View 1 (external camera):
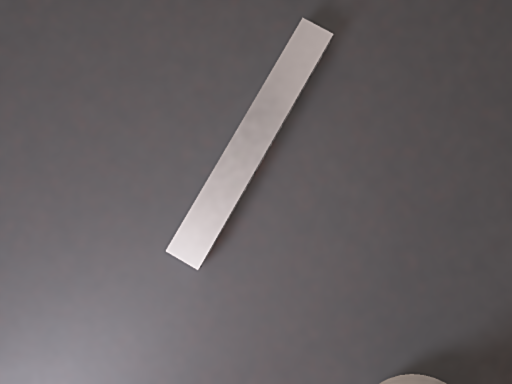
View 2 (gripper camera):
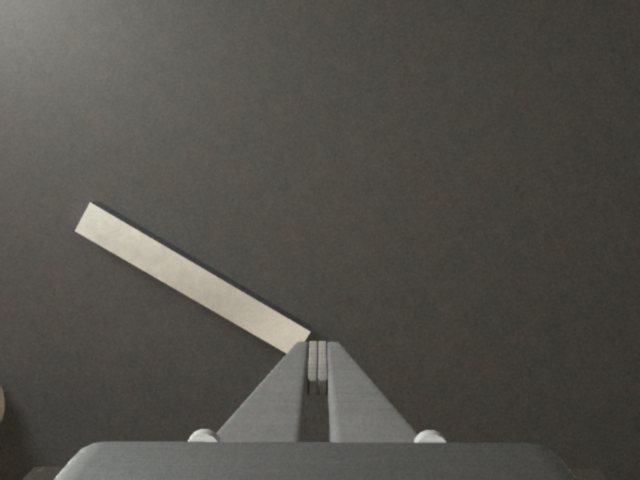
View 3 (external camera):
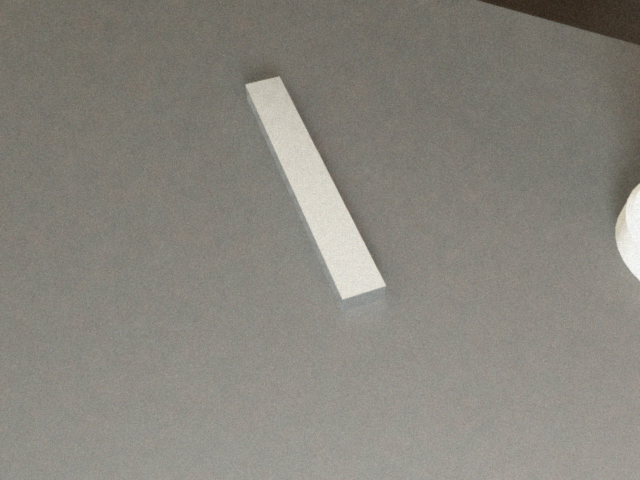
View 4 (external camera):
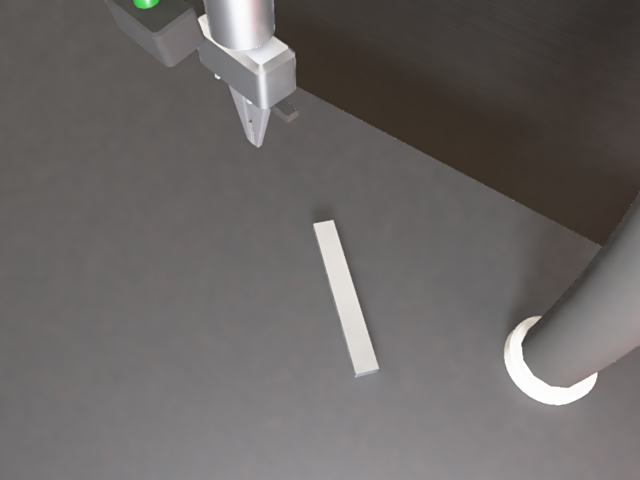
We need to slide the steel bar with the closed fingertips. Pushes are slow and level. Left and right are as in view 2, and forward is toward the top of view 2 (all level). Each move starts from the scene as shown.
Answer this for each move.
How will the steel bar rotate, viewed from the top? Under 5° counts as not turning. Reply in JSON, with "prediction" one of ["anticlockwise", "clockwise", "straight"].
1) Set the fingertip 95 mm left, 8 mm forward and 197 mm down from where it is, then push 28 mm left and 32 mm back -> {"prediction": "anticlockwise"}
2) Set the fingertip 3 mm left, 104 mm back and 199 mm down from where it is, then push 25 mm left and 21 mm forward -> {"prediction": "straight"}
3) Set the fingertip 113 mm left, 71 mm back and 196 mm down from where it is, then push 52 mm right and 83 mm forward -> {"prediction": "anticlockwise"}
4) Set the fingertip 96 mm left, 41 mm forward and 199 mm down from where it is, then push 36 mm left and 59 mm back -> {"prediction": "anticlockwise"}
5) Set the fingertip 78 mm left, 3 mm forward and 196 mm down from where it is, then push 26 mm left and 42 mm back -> {"prediction": "anticlockwise"}
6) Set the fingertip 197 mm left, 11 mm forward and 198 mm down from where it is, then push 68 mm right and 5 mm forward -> {"prediction": "clockwise"}
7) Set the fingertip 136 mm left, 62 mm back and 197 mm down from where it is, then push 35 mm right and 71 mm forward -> {"prediction": "clockwise"}
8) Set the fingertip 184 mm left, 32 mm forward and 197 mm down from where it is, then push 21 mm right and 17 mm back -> {"prediction": "straight"}
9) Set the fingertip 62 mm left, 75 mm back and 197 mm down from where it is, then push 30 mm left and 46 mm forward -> {"prediction": "anticlockwise"}
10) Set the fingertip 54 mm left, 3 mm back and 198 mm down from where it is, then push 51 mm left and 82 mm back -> {"prediction": "clockwise"}
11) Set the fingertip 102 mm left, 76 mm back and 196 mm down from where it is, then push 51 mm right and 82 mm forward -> {"prediction": "anticlockwise"}
